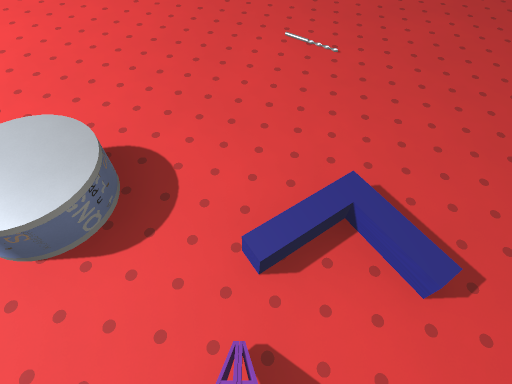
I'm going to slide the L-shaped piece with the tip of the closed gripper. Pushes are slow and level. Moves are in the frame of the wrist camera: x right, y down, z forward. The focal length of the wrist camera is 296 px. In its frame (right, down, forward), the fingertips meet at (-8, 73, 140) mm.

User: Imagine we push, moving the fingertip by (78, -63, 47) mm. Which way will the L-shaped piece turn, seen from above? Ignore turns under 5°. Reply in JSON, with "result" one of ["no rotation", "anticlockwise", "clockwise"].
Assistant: {"result": "no rotation"}

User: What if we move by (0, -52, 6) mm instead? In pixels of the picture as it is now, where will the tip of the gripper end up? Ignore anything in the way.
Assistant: (239, 235)
